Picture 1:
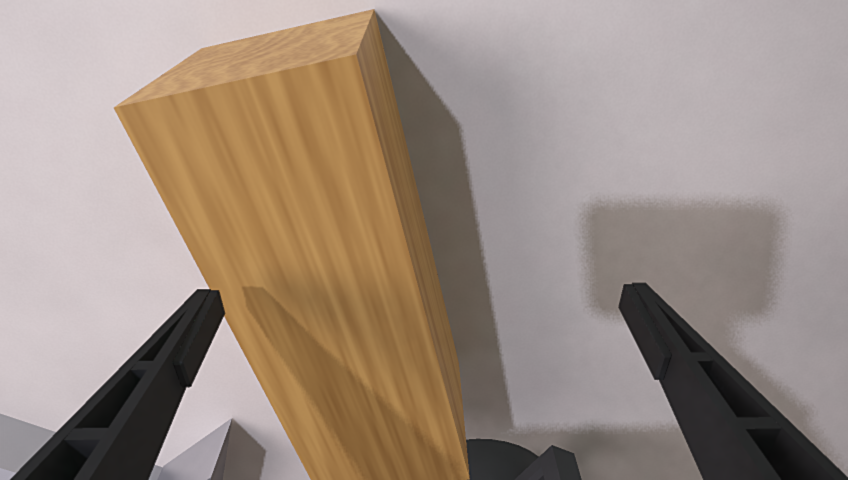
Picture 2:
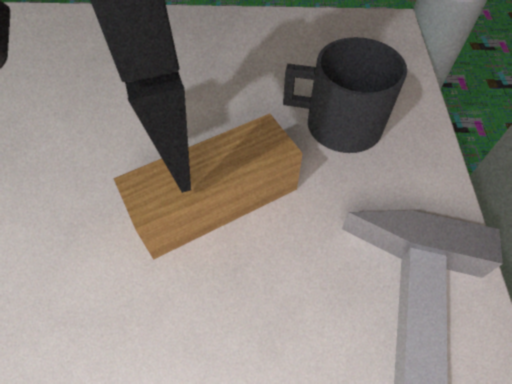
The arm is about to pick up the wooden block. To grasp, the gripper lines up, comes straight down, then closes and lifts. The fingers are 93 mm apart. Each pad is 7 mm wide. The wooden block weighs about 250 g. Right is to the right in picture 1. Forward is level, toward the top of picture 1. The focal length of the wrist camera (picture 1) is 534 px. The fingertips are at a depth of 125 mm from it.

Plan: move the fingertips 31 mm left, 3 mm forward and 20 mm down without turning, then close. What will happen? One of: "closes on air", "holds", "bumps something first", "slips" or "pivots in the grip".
holds

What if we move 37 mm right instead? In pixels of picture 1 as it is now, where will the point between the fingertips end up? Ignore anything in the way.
[577, 296]

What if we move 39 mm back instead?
[422, 410]
